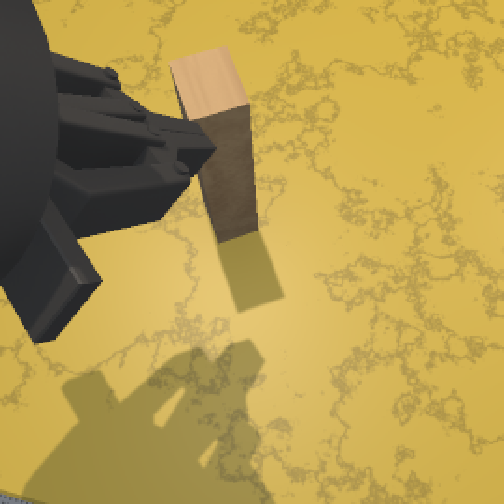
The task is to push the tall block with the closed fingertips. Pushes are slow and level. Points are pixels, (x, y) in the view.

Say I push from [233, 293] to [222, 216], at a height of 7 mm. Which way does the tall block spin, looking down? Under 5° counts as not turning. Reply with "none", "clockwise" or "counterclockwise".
clockwise
